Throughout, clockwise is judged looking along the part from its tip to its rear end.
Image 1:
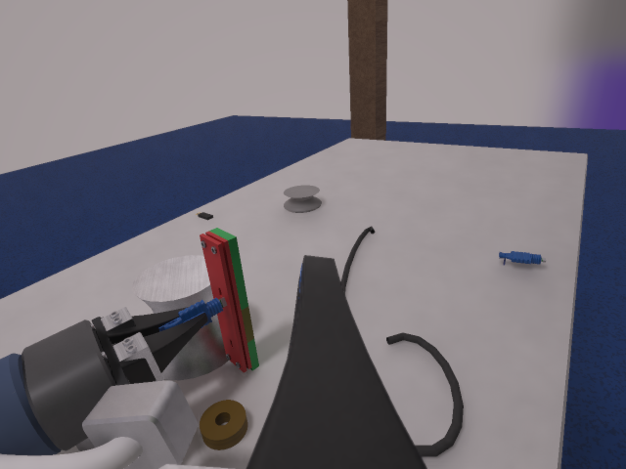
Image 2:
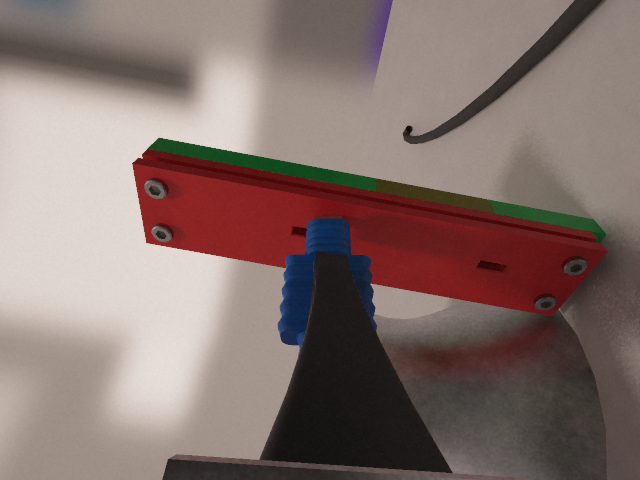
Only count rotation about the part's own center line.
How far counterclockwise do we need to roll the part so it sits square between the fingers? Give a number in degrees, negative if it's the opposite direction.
9.4
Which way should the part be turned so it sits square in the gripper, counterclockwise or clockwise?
Counterclockwise
